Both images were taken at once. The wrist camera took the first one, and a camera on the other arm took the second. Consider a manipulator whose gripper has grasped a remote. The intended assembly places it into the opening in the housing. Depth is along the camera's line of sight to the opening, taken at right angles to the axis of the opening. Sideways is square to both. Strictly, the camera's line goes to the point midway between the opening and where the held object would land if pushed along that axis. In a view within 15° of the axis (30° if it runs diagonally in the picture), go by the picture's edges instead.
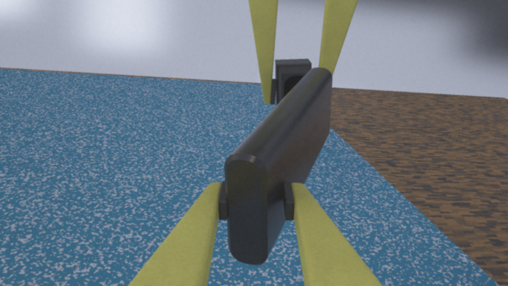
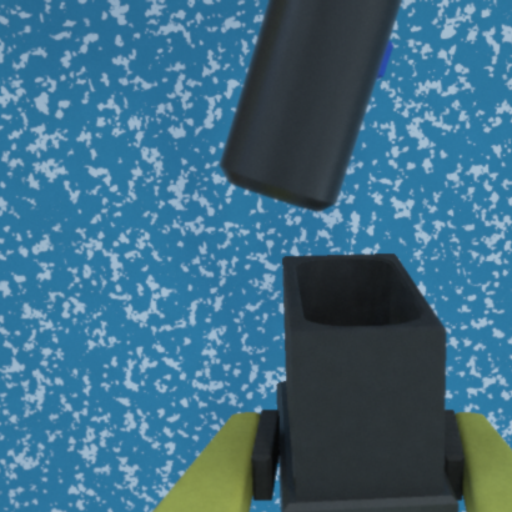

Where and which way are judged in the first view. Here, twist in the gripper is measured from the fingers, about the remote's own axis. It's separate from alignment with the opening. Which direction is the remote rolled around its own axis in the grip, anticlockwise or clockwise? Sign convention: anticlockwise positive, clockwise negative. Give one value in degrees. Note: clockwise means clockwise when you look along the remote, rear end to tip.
1.4
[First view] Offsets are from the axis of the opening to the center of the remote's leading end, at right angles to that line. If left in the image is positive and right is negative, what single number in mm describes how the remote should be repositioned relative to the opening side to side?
+12.0 mm
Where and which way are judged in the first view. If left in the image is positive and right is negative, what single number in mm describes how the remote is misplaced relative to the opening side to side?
-12.0 mm
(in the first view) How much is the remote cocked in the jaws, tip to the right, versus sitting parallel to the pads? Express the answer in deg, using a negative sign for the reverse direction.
19.0
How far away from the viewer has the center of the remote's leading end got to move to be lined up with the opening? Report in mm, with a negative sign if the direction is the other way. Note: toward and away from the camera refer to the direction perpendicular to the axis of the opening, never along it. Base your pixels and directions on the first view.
3.2
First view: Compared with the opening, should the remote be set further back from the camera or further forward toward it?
Further back
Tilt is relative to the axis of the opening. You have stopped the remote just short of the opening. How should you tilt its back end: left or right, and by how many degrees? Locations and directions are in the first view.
Right, 19.0°
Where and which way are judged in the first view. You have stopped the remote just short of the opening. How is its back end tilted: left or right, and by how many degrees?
Left, 19.0°
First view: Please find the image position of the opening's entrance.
(297, 111)
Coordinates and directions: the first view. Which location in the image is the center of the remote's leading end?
(318, 103)
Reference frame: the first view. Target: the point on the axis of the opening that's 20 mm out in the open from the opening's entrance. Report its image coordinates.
(300, 122)
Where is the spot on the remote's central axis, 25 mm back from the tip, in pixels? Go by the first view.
(307, 120)
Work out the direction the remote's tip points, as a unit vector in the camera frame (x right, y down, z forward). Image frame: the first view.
[0.34, -0.38, 0.86]
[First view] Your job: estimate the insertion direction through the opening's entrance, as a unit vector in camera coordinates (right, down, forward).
[0.01, -0.34, 0.94]
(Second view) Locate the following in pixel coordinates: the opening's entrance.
(352, 285)
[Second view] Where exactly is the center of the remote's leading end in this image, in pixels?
(274, 188)
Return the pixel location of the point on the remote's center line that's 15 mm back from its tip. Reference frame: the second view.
(313, 63)
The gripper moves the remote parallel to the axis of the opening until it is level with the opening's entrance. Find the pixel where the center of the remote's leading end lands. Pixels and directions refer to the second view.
(278, 302)
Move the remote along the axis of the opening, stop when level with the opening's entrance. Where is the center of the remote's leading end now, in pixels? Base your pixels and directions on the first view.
(315, 97)
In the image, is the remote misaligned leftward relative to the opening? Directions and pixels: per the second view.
Yes
